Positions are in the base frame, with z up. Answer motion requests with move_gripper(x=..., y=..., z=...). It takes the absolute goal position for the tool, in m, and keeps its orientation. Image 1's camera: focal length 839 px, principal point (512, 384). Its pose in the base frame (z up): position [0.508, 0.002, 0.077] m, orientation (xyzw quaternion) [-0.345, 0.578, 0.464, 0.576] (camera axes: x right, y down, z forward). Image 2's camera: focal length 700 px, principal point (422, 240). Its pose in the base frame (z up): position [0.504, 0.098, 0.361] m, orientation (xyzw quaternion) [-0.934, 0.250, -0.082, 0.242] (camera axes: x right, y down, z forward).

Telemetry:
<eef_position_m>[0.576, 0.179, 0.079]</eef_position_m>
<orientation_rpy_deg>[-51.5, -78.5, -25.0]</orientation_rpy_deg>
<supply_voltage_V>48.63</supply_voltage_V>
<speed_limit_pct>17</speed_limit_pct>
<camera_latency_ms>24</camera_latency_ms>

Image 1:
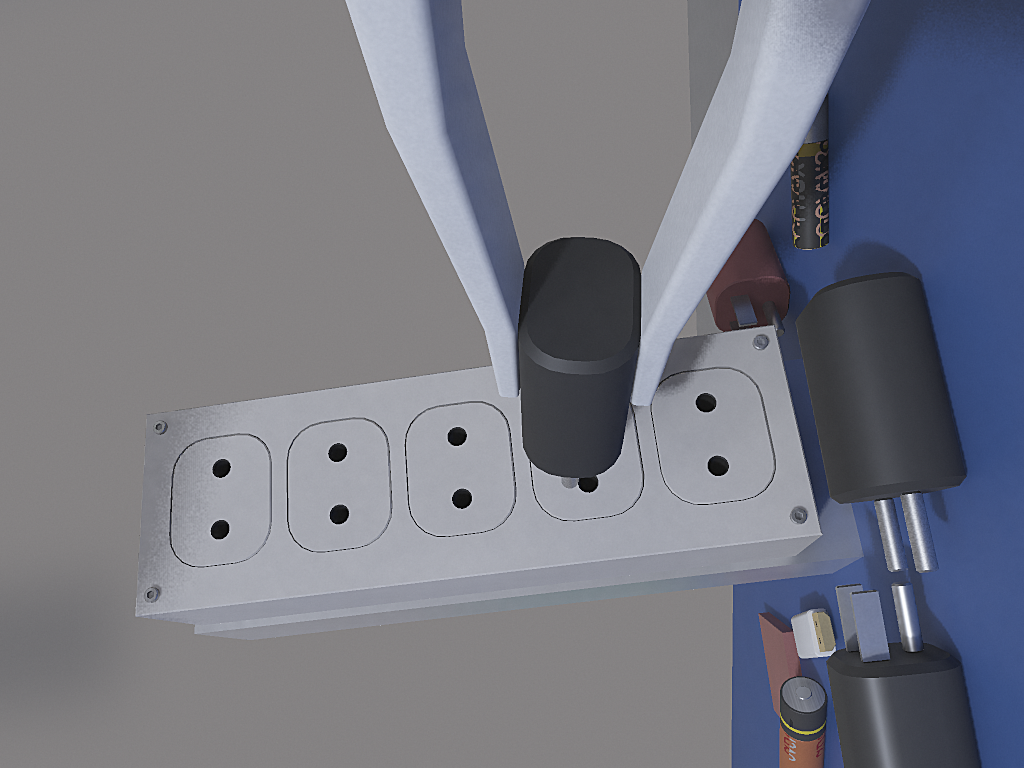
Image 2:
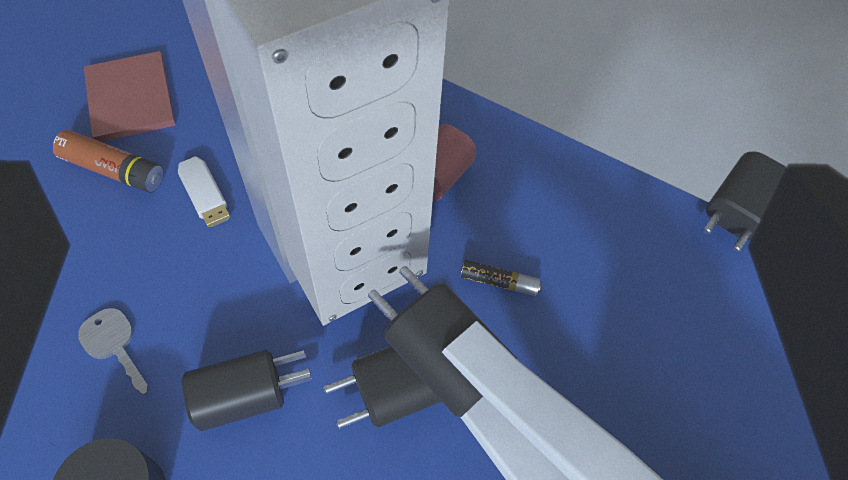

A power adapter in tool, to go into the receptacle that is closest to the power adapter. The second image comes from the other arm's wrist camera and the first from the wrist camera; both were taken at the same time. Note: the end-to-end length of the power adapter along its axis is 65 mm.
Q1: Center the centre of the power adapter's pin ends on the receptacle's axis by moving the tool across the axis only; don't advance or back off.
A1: move_gripper(x=0.581, y=0.179, z=0.076)
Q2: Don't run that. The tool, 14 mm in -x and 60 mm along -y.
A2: move_gripper(x=0.562, y=0.119, z=0.079)
